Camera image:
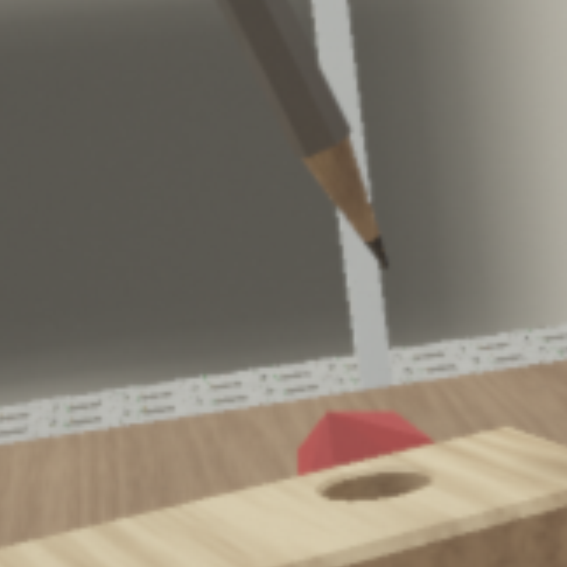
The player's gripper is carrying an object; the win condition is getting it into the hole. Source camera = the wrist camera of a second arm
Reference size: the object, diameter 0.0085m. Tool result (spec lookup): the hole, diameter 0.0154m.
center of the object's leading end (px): [386, 267]
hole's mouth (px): [376, 482]
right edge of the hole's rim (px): [432, 475]
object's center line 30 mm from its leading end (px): [287, 71]
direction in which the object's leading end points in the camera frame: [0.40, 0.84, 0.37]
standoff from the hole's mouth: 28.6 mm
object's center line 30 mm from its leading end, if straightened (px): [360, 47]
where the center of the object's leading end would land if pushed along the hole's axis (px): [410, 467]

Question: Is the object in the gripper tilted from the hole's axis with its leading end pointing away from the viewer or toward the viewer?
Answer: away

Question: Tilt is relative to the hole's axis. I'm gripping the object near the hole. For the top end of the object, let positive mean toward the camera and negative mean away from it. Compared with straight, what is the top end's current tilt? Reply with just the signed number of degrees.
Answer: 9

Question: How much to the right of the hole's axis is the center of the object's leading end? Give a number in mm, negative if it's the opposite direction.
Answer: 4.9

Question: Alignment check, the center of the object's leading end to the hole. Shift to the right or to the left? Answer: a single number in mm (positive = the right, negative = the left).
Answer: -4.9

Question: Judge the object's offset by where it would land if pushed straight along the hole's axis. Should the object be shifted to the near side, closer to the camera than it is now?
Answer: Yes

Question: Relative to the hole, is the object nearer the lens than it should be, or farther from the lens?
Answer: Farther
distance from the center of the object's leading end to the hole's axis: 7.7 mm
